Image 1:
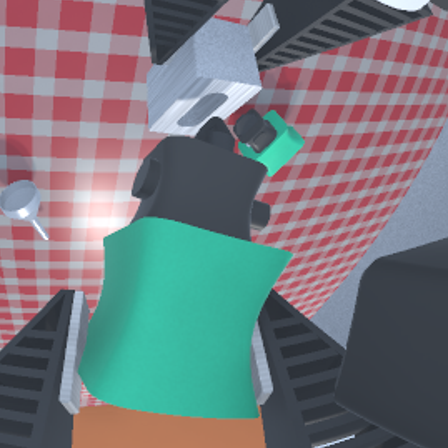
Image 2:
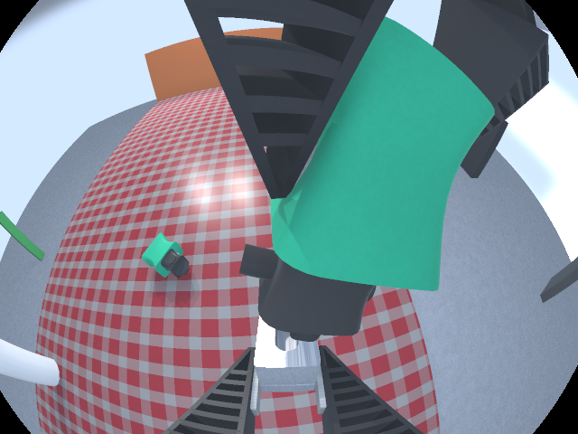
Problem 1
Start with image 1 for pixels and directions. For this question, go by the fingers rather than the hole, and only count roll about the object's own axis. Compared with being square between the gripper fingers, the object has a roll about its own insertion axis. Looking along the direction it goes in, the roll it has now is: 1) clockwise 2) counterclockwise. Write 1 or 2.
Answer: 1
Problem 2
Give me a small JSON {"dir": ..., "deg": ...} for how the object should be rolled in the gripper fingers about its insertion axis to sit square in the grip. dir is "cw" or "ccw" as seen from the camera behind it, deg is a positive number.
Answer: {"dir": "ccw", "deg": 20}
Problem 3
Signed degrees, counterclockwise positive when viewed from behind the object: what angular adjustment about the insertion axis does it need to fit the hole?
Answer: -3
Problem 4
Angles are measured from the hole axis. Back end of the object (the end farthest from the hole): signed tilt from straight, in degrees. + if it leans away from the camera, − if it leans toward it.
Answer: -8°
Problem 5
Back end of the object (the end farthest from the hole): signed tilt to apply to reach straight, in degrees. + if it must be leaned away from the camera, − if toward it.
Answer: 8°
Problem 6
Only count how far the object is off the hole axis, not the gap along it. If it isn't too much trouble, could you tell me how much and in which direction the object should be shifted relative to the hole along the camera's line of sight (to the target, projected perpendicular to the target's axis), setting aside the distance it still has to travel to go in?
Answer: 9.2 mm away from the camera
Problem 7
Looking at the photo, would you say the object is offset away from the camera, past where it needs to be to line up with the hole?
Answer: No
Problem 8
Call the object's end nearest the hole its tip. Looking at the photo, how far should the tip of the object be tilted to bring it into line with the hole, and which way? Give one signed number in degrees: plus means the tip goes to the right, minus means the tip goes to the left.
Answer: -16°
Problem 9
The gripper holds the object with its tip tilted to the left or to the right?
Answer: The tip is tilted to the right.
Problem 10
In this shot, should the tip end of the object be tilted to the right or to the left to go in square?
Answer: It should be tilted to the left.
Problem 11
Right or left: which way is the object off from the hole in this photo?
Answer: It's off to the right.
